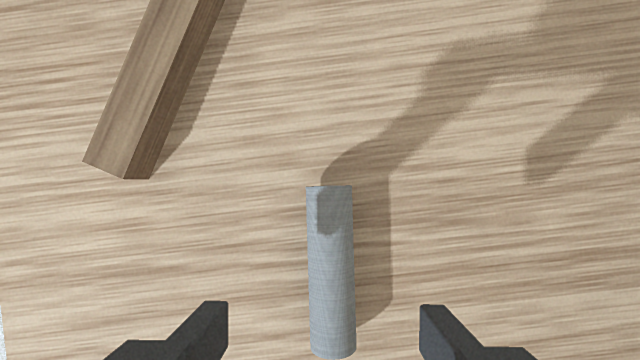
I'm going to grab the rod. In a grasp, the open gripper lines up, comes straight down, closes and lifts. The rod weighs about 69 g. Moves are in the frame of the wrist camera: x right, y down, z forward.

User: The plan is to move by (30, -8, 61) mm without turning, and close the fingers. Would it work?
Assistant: Yes.

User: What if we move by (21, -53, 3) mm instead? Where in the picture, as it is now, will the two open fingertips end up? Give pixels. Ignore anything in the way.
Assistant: (273, 212) and (459, 214)

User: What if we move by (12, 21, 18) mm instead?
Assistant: (261, 347) and (430, 350)
